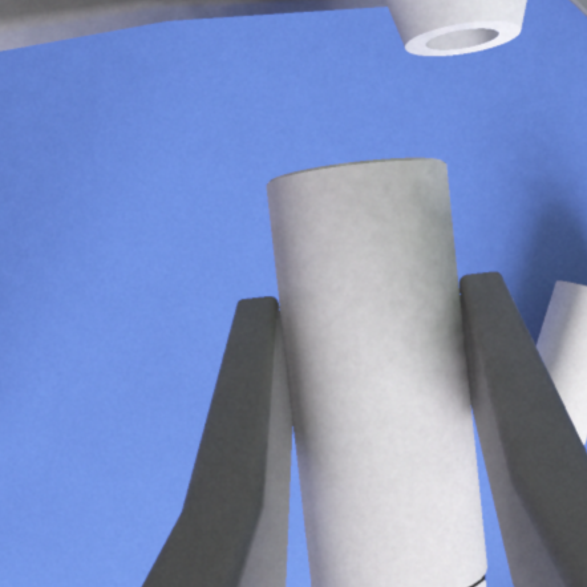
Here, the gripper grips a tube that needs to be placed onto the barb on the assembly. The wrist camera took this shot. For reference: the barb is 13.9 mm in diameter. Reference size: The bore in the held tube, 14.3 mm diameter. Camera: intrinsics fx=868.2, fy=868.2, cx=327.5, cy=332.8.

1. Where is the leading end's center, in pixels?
(355, 173)
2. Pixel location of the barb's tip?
(462, 39)
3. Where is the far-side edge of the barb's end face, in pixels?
(460, 53)
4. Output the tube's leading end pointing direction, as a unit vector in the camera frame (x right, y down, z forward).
[-0.11, -0.99, -0.06]
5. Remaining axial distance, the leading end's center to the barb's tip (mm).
11 mm
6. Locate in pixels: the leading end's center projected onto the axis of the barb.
(473, 157)
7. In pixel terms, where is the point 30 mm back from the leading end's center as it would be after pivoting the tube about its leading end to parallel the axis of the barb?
(387, 474)
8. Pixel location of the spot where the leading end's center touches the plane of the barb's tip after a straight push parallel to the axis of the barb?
(343, 58)
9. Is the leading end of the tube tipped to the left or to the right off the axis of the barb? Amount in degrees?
0°
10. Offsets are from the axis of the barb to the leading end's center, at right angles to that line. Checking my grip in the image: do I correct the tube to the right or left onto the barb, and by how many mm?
Right, 11 mm
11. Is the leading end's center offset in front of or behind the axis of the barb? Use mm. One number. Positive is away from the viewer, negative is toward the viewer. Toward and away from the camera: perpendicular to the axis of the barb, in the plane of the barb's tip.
1
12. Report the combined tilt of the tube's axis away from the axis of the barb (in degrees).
0°
